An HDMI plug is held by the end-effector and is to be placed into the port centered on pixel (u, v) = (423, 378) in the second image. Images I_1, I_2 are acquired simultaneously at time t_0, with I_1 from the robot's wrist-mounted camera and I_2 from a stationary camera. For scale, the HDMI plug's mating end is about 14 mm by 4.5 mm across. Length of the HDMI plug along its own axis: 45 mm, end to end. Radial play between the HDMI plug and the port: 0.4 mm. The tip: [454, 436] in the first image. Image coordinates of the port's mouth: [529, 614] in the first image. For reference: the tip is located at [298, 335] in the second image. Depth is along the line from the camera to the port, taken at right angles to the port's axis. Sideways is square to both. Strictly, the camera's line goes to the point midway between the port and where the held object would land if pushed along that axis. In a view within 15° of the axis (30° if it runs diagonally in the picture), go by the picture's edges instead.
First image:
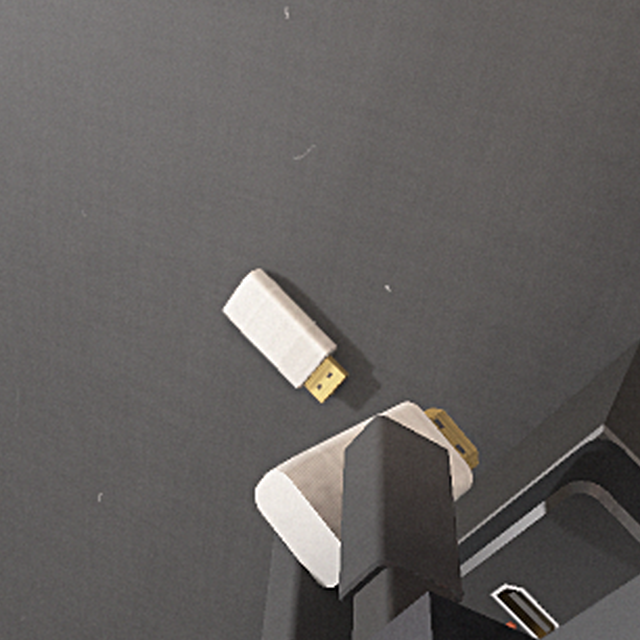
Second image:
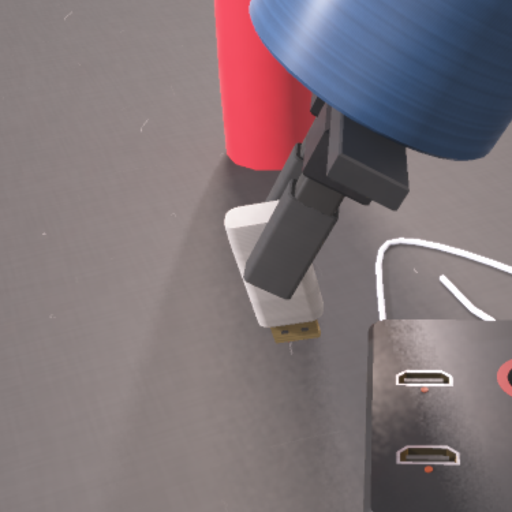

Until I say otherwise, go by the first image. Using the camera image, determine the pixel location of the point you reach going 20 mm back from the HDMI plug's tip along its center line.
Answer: [396, 471]

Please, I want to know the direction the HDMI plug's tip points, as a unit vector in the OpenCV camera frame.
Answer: [0.58, -0.35, 0.73]

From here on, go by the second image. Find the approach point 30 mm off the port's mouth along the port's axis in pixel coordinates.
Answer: [428, 291]

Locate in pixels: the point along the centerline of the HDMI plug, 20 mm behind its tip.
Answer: [282, 285]

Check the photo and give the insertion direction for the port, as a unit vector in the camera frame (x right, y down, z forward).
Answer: [0.02, 0.76, 0.65]

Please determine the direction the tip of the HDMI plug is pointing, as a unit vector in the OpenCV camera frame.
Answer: [0.20, 0.68, 0.71]

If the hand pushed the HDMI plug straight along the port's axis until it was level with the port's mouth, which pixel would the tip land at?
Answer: [298, 339]

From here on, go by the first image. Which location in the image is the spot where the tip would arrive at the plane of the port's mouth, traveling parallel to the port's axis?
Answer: [456, 433]

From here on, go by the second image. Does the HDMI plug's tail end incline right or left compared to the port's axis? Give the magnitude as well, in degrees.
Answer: Left, 10°

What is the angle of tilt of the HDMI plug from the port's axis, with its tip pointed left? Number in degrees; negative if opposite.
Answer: -10

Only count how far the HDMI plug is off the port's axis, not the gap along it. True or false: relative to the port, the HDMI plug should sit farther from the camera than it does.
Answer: False

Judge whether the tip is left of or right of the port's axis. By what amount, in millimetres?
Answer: Left, 37.3 mm

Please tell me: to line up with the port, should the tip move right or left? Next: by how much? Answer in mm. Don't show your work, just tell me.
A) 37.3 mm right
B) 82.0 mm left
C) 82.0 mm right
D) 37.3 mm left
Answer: A

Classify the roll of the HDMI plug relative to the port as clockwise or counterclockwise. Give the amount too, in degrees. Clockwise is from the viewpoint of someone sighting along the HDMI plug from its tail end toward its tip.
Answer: Counterclockwise, 1°

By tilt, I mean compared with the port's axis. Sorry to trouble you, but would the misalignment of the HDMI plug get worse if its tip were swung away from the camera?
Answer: Yes

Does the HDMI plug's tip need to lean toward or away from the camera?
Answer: It needs to lean toward the camera.

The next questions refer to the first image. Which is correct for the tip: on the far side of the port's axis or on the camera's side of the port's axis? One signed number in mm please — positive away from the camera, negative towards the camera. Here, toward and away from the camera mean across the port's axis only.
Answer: -28.6

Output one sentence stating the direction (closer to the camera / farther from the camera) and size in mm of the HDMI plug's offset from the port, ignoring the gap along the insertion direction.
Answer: The HDMI plug is 28.6 mm closer to the camera.
